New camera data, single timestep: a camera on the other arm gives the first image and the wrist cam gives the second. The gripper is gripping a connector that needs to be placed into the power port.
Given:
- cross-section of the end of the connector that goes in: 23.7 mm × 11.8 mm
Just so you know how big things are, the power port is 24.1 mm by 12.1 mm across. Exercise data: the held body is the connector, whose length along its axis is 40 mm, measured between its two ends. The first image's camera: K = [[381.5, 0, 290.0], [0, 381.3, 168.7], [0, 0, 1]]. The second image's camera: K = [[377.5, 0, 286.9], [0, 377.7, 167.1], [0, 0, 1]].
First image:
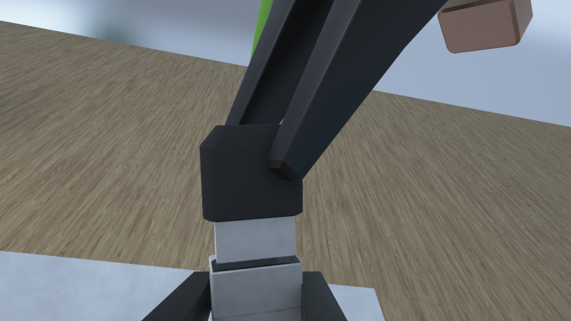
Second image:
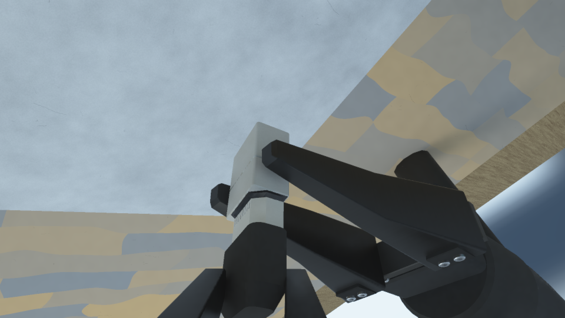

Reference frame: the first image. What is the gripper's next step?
It's lined up and straight, so push it straight in.
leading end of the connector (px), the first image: [254, 253]
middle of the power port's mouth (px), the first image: [254, 258]
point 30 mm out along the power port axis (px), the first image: [251, 164]
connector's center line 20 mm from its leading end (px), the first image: [252, 190]
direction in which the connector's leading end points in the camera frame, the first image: [0.01, 0.99, 0.14]
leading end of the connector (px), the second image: [256, 212]
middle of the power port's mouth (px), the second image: [256, 208]
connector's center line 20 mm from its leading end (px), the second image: [253, 260]
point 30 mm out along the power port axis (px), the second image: [251, 281]
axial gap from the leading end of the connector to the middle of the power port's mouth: 1.9 mm
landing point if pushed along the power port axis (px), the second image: [256, 208]
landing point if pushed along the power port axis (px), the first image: [254, 259]
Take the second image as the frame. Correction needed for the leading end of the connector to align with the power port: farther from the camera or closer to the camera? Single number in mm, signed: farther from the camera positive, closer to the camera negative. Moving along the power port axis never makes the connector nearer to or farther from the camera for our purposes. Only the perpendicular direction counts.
-0.1
